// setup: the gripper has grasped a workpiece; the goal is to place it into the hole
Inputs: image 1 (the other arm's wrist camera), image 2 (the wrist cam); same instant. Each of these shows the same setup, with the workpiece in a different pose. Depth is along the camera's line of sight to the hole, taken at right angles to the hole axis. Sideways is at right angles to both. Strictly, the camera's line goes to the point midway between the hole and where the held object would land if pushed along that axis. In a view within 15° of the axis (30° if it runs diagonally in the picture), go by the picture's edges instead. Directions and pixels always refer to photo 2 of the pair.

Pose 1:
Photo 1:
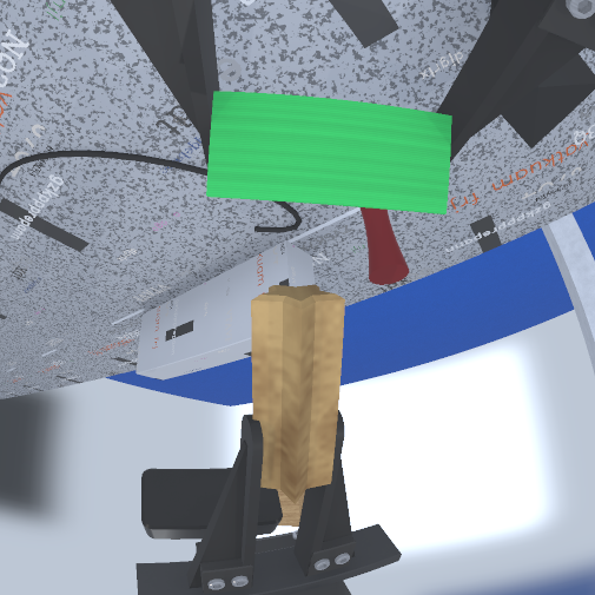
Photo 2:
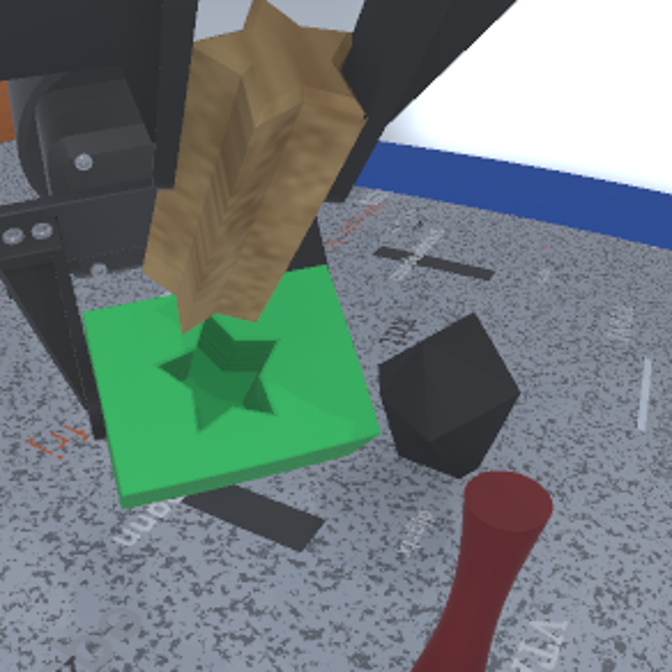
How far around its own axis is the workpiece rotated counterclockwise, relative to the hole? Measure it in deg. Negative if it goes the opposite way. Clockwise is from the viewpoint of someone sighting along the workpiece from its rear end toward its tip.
-1
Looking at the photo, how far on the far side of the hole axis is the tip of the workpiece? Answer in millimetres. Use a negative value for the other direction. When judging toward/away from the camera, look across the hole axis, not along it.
+7
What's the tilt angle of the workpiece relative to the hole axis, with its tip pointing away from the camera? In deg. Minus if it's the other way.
-3
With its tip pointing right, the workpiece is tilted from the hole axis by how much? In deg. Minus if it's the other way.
-2

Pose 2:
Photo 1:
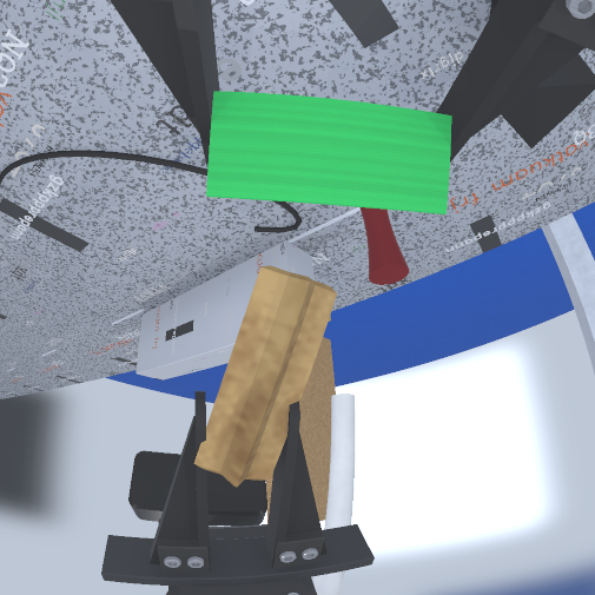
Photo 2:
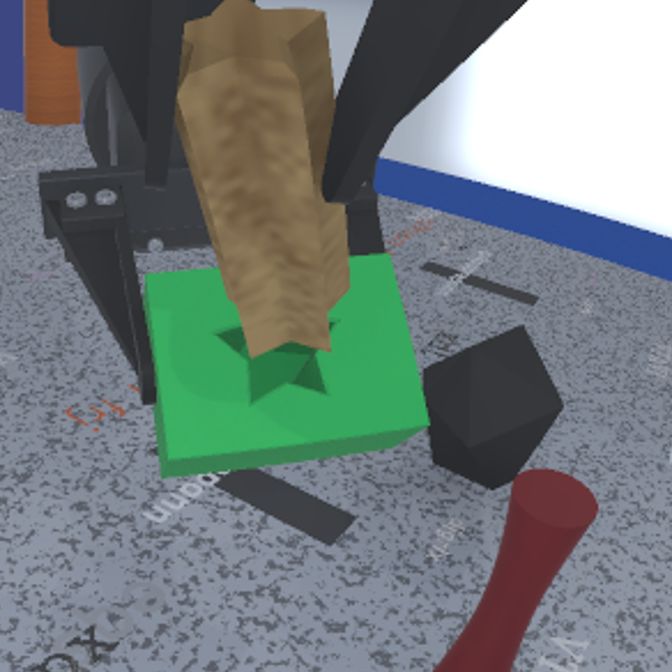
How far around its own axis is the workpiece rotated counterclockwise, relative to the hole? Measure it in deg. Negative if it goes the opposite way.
-10
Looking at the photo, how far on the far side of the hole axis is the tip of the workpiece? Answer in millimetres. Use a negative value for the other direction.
-2
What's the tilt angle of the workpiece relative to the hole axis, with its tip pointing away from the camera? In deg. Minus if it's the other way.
-2
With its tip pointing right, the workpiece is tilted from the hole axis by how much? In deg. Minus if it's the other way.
+21

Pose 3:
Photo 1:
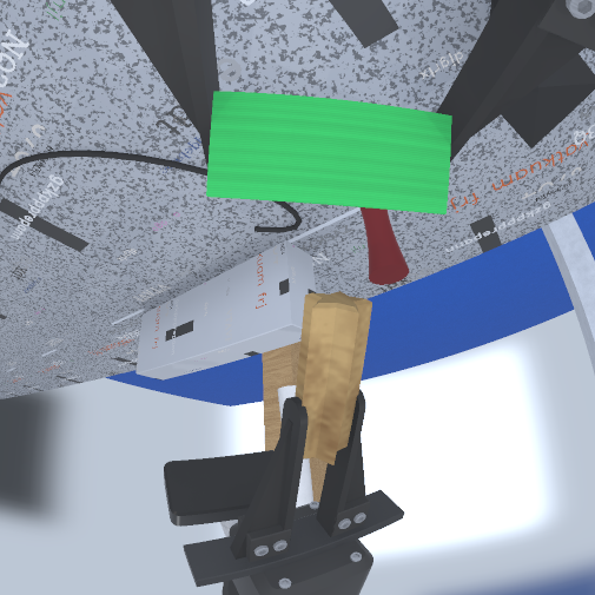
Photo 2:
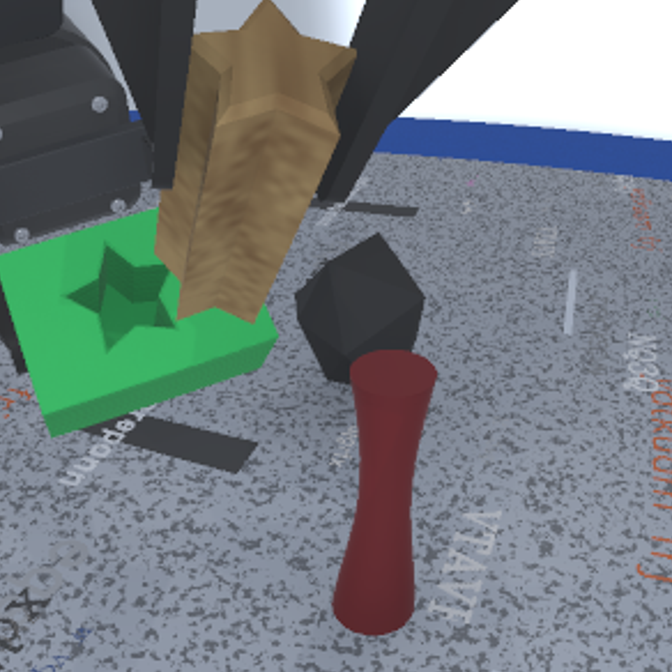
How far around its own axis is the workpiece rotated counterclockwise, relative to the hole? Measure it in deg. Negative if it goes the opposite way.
-22
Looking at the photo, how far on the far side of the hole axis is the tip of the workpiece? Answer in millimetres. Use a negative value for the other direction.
-7
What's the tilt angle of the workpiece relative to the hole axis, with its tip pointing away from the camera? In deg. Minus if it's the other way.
0
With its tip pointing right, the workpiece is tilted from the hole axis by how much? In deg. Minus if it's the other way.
0

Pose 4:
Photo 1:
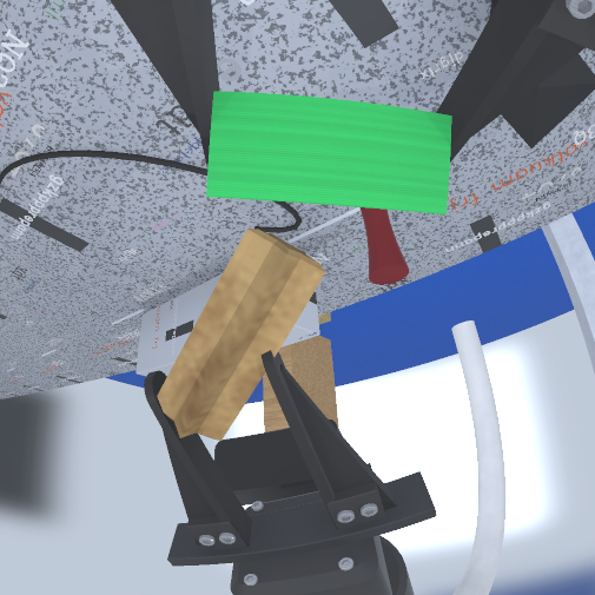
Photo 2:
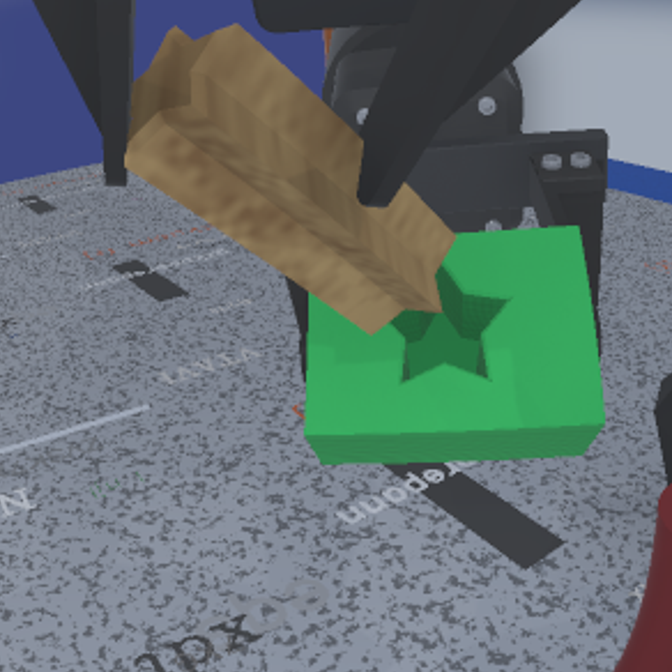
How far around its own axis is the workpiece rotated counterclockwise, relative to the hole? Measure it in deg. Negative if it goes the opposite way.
+3
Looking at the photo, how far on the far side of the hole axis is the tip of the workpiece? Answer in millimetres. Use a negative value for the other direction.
+4
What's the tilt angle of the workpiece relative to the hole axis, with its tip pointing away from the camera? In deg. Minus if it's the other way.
-2
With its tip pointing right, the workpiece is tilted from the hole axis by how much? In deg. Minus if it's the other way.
+25

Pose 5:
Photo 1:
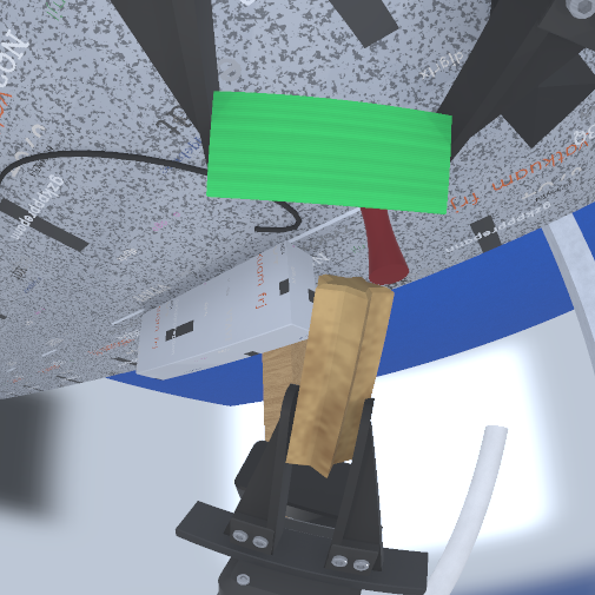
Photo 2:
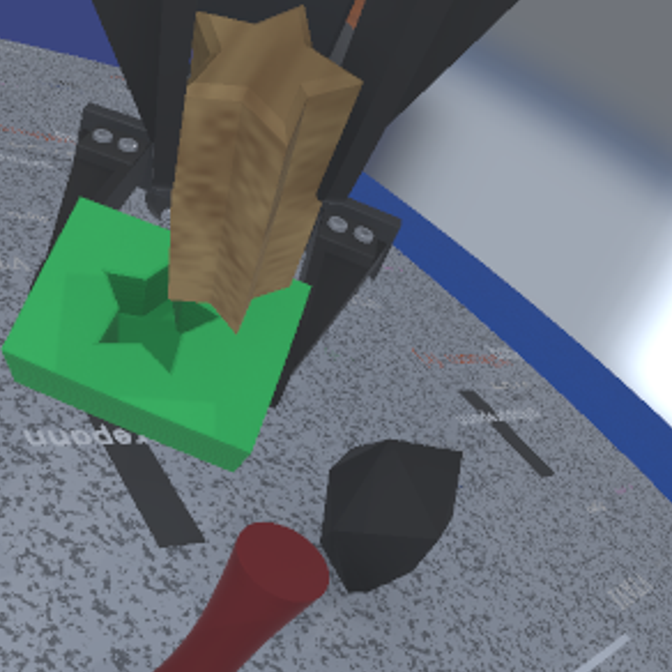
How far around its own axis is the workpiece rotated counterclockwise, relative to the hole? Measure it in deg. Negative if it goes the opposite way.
-7
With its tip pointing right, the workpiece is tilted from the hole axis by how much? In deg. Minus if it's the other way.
+3
